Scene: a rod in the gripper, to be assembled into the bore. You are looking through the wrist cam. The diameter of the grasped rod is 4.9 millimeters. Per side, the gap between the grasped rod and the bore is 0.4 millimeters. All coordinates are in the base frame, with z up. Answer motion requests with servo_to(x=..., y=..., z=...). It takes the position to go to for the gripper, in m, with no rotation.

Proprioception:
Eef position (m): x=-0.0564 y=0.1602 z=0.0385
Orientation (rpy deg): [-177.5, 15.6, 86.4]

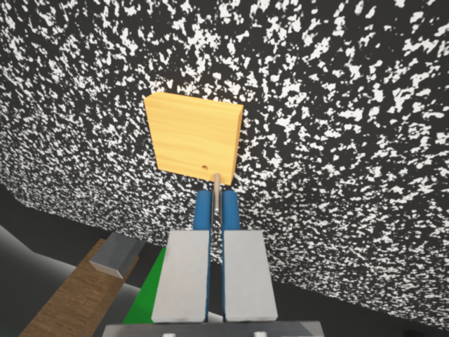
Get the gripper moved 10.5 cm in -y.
servo_to(x=-0.0564, y=0.0552, z=0.0385)

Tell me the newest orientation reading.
[-177.5, 15.6, 86.4]
